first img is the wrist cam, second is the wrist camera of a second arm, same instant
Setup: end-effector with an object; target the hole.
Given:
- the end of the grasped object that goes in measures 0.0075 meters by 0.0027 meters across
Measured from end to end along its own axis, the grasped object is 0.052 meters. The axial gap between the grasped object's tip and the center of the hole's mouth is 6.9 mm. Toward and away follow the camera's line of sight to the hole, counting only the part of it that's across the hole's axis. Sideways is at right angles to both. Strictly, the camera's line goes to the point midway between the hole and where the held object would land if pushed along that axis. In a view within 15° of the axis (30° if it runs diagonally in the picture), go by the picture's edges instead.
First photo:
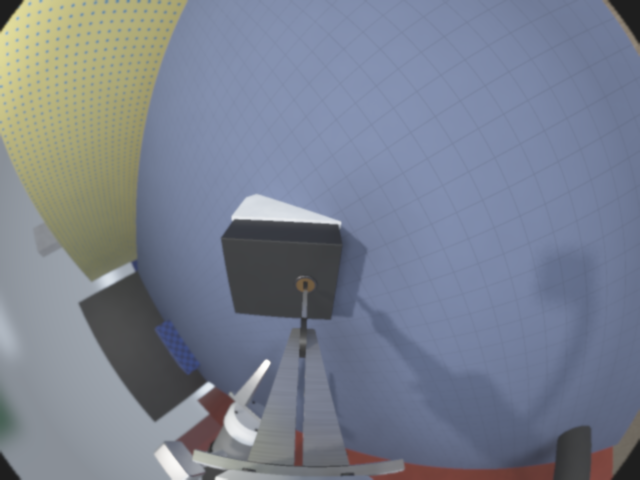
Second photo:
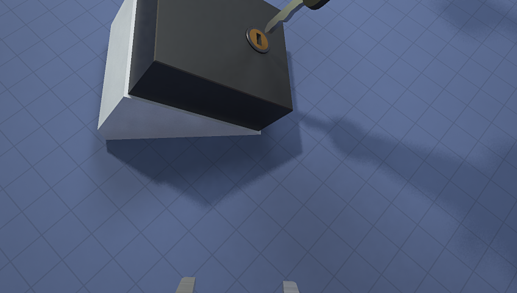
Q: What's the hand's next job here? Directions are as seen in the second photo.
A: It's lined up and straight, so push it straight in.
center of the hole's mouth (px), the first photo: (305, 285)
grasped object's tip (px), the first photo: (305, 291)
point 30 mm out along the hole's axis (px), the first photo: (304, 315)
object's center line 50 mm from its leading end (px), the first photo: (302, 349)
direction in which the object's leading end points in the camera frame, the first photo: [0.00, -0.50, 0.87]
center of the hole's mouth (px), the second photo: (259, 39)
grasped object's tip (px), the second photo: (266, 32)
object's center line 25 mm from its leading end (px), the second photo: (297, 4)
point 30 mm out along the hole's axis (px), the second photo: (295, 6)
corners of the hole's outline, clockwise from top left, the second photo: (256, 32), (260, 34), (261, 46), (257, 43)
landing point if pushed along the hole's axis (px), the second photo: (259, 39)
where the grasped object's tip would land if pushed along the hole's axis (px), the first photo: (305, 285)
